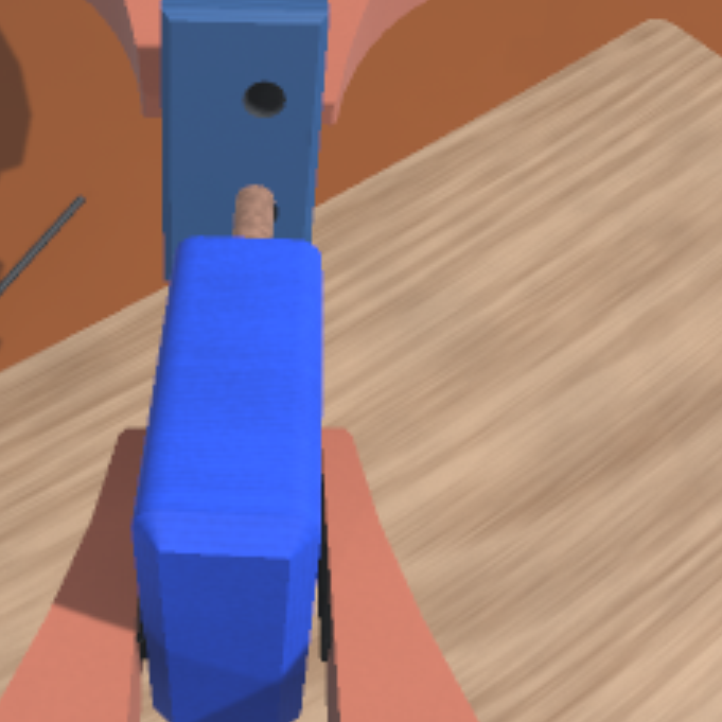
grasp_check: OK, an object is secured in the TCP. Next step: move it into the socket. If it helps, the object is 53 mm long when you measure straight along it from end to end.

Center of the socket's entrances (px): [261, 158]
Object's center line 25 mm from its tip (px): [243, 418]
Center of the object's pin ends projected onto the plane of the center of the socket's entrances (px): [252, 150]
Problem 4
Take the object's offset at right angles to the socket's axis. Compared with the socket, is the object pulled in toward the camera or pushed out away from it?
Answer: Pulled in
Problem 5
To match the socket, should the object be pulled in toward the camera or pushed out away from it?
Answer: Pushed out
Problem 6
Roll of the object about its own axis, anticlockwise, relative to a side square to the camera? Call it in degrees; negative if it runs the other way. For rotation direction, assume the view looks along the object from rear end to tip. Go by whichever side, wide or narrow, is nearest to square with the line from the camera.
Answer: 2
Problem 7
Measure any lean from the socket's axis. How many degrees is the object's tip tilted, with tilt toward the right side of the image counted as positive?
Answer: 3°
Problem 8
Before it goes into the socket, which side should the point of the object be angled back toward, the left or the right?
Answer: It should be angled back toward the left.
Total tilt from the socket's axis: 3°
